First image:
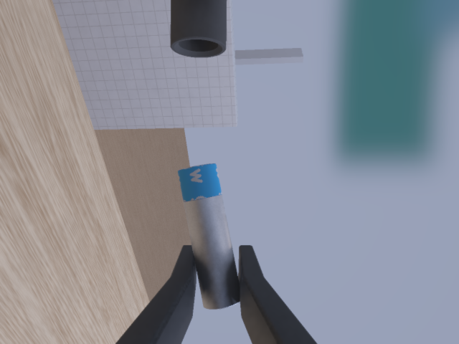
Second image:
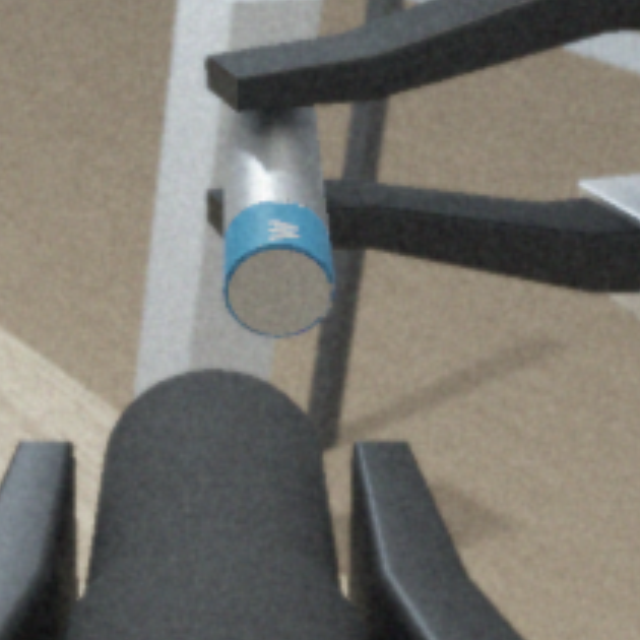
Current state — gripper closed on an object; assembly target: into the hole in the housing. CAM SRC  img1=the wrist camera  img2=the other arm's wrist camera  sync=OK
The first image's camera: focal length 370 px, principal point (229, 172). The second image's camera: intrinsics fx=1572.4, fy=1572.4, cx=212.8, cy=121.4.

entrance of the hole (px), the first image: (198, 48)
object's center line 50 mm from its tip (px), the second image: (270, 118)
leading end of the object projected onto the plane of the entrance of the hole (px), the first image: (198, 40)

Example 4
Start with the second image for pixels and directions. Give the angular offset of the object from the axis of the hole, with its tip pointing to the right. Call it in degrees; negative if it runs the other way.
-1

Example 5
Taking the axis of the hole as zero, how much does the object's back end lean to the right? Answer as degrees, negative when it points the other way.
+1
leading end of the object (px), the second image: (278, 292)
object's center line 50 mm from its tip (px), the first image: (222, 302)
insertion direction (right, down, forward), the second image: [0.00, 0.26, -0.97]

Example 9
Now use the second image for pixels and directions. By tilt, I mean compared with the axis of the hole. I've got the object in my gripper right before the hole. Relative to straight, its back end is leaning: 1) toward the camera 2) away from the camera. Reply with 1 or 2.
1

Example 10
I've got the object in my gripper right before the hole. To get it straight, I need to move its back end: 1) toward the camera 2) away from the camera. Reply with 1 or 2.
2
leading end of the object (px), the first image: (196, 166)
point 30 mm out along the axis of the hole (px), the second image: (213, 347)
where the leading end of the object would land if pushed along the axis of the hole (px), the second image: (297, 465)
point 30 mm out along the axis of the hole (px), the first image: (197, 124)
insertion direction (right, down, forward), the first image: [0.01, -1.00, 0.03]

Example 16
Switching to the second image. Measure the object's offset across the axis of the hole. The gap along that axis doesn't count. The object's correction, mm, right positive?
-8.4 mm

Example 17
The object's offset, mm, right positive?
8.4 mm
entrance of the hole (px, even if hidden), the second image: (213, 469)

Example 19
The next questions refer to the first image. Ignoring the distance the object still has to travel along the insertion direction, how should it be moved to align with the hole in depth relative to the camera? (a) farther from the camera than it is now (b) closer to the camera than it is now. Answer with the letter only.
a

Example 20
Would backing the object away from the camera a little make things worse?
No
